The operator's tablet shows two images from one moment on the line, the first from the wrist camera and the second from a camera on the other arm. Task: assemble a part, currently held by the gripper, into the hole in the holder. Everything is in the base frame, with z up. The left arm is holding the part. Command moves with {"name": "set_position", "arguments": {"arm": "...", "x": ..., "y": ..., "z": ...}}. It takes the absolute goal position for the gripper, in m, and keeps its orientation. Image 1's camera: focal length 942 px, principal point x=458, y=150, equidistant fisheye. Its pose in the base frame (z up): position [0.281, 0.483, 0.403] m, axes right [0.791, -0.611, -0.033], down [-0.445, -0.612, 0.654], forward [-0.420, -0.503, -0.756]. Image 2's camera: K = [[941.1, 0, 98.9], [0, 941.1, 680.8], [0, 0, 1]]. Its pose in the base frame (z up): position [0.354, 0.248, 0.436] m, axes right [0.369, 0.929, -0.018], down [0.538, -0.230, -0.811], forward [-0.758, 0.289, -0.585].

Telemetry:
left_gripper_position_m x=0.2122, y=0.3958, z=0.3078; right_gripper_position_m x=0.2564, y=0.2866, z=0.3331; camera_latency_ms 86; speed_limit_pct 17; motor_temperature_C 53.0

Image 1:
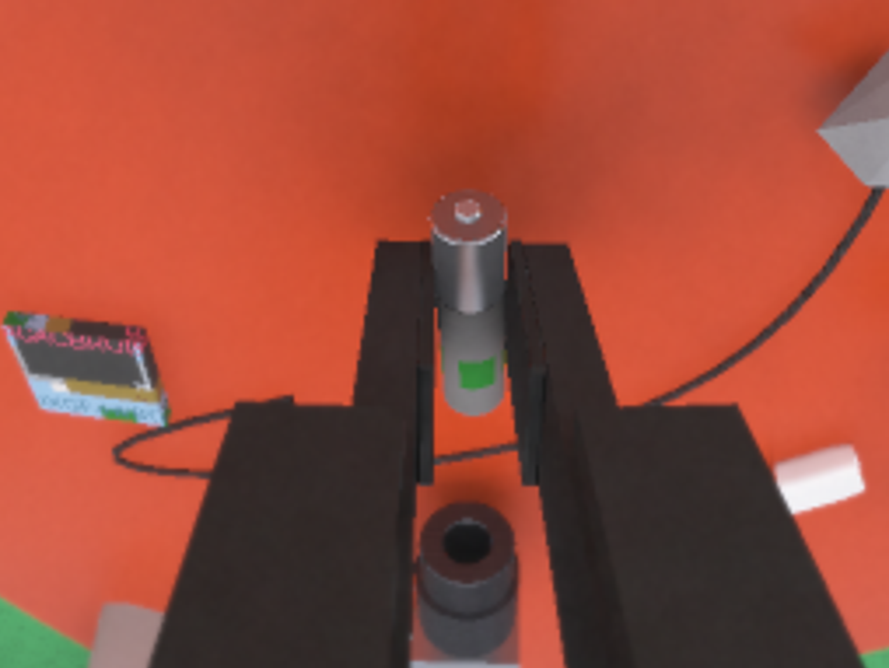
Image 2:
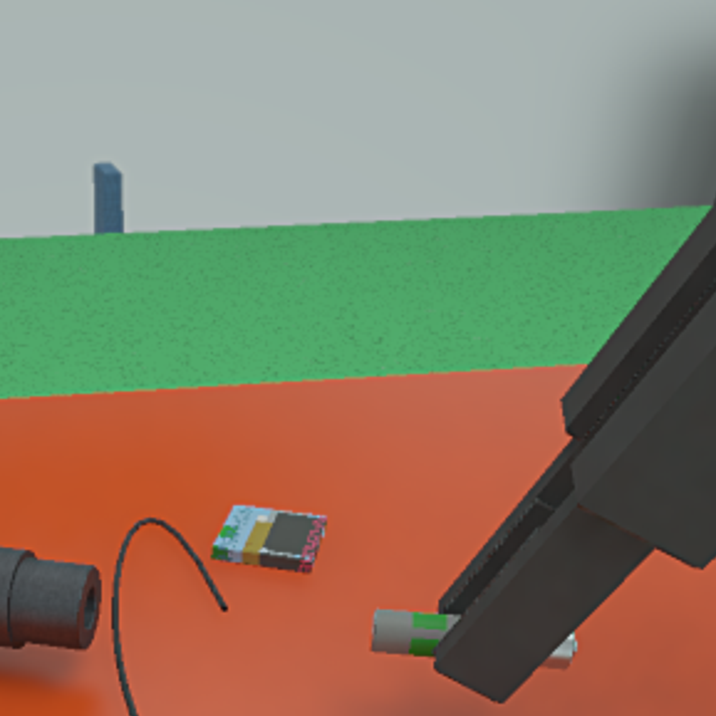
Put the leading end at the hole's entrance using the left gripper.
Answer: {"name": "set_position", "arguments": {"arm": "left", "x": 0.1679, "y": 0.3398, "z": 0.3027}}

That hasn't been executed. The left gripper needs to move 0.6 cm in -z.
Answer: {"name": "set_position", "arguments": {"arm": "left", "x": 0.2122, "y": 0.3958, "z": 0.3018}}
